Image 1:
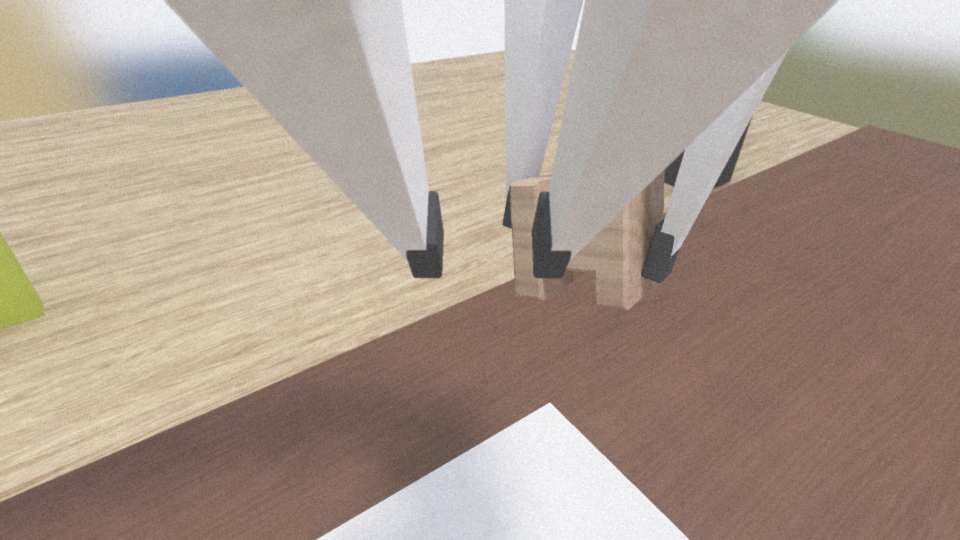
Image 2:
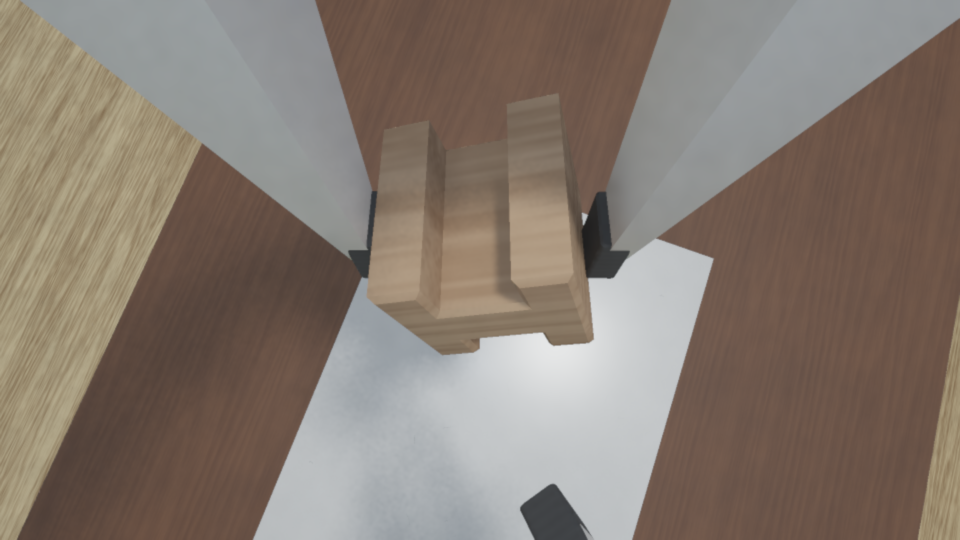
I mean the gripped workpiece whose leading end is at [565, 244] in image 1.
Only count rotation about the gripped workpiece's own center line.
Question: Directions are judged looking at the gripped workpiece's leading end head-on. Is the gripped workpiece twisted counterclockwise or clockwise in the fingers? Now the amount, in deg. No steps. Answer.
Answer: counterclockwise, 17°
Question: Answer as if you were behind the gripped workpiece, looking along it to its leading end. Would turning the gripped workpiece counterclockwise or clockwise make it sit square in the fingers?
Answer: counterclockwise
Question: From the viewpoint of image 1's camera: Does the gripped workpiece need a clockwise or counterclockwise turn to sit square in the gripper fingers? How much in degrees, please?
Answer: clockwise, 17°
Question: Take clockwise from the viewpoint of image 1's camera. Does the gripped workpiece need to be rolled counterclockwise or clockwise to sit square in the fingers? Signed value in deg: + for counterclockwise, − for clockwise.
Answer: -17
